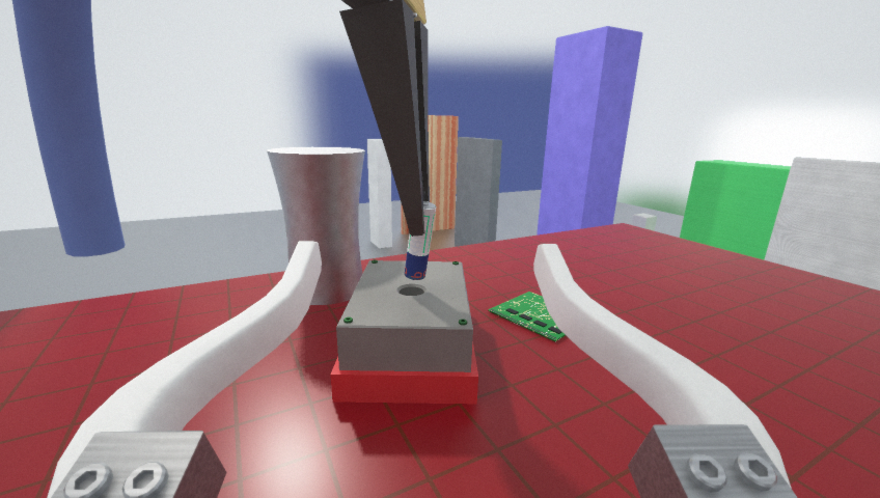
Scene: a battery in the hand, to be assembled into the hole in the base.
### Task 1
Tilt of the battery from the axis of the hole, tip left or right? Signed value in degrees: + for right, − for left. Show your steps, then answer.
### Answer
Tip at (414, 275)
50 mm back along its center line: (424, 204)
If it were straight, that would be at (414, 201)
The difference has a component of 9.9 px right
At about 1.61 px/mm, that's 9.9 / 1.61 = 6.1 mm
Its tail end leans asin(6.1 / 50) = 7° that way, so its tip points left
Answer: -7
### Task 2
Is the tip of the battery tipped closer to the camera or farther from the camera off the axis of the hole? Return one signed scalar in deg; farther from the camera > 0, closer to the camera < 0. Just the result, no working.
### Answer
+7
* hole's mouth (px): (411, 289)
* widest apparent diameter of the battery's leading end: 21 px
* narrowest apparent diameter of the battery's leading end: 10 px
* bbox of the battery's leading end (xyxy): [404, 270, 425, 280]
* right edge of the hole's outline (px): (424, 289)
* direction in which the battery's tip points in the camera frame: [-0.15, 0.90, 0.41]
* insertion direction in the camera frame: [-0.02, 0.95, 0.31]
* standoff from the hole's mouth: 10.6 mm
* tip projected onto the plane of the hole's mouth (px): (414, 289)
